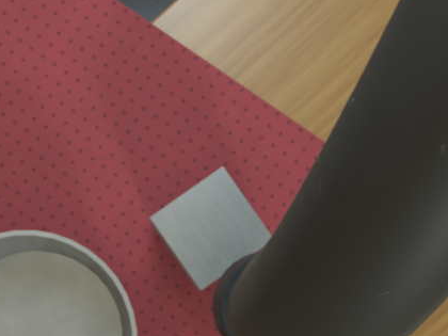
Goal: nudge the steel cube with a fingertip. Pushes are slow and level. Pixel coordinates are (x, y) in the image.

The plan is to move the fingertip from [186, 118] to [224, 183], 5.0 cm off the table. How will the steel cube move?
It slides, and turns clockwise by about 15° (seen from above).
